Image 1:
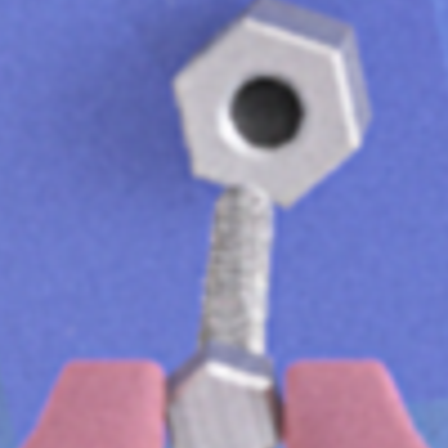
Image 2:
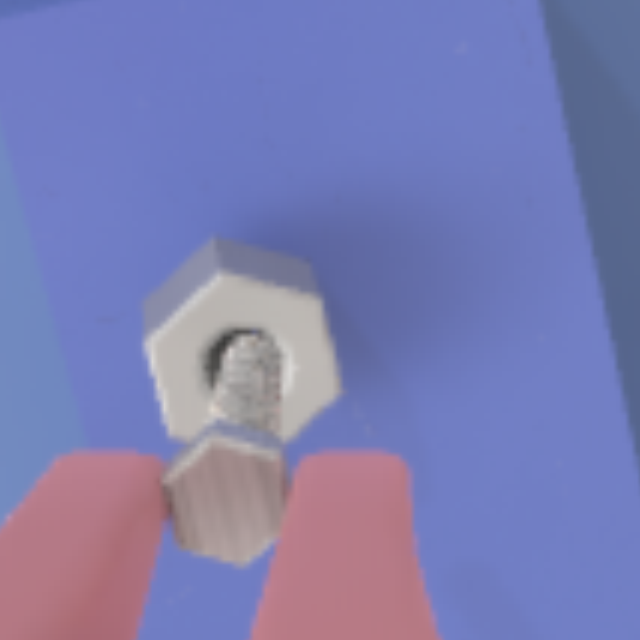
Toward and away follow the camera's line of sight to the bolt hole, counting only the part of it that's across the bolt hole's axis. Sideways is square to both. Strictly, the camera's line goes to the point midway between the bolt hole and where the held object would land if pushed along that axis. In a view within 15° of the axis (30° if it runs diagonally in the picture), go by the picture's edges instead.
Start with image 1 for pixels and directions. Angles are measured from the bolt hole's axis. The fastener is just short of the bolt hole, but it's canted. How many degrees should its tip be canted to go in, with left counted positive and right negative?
-8°
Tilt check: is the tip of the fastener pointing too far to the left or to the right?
left
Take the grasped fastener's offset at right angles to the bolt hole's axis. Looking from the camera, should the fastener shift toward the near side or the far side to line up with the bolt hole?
Near side
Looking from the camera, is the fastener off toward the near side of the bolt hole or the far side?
Far side
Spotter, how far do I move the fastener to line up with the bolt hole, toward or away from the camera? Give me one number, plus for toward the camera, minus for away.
+3.5 mm
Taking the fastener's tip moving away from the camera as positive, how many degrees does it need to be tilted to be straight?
2°
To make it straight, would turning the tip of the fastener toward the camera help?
No
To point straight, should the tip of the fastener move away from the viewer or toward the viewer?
away
